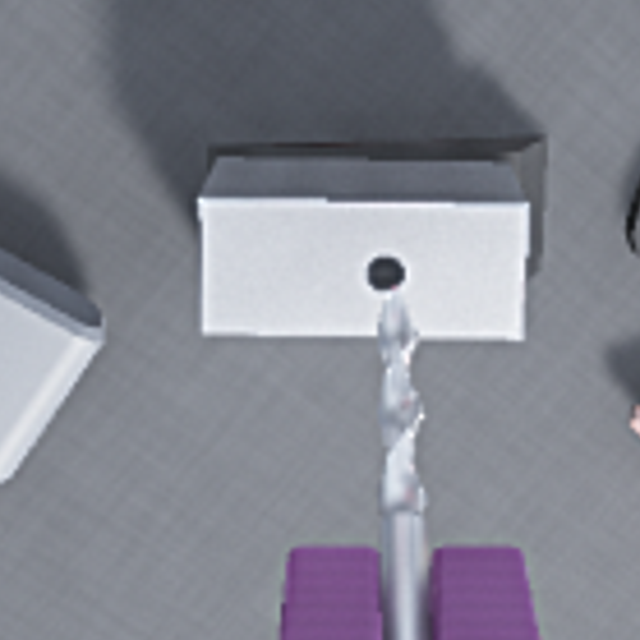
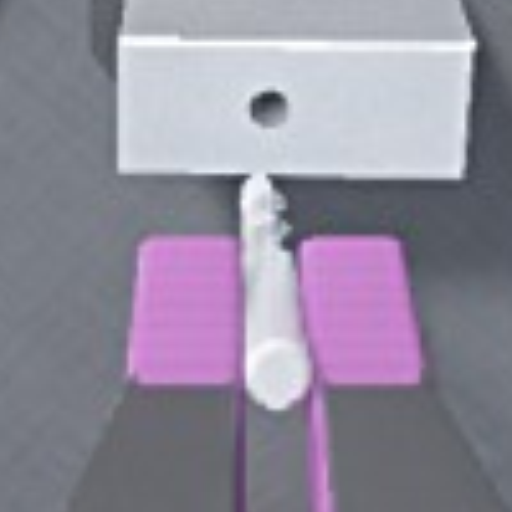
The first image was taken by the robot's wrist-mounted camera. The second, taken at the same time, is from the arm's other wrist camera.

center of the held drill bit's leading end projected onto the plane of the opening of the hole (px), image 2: [259, 121]
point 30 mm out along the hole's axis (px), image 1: [388, 357]
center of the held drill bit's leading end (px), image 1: [397, 302]
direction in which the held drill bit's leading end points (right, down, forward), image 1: [0.00, -0.57, 0.82]
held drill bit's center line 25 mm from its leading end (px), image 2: [267, 245]
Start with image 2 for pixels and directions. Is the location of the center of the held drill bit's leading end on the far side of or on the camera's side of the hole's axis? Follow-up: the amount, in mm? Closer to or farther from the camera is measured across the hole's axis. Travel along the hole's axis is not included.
2 mm to the far side
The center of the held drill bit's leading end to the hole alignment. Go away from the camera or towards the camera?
towards
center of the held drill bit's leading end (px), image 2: [262, 191]
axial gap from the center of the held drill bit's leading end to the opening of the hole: 16 mm
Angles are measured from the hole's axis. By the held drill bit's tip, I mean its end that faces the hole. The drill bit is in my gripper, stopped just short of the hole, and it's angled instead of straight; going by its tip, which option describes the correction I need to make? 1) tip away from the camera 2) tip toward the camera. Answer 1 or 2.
2
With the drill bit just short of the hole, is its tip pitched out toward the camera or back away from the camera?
Back away from the camera
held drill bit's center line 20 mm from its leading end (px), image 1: [400, 419]
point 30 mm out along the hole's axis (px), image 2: [276, 250]
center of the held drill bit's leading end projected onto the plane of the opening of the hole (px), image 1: [394, 262]
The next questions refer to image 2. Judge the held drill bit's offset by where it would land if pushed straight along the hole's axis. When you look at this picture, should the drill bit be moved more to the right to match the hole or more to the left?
right
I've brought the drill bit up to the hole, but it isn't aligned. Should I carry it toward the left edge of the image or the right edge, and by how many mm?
The right edge, 1 mm
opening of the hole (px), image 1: [385, 274]
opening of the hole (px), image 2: [269, 109]
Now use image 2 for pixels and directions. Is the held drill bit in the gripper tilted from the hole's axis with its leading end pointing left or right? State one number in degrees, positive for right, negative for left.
-0.8
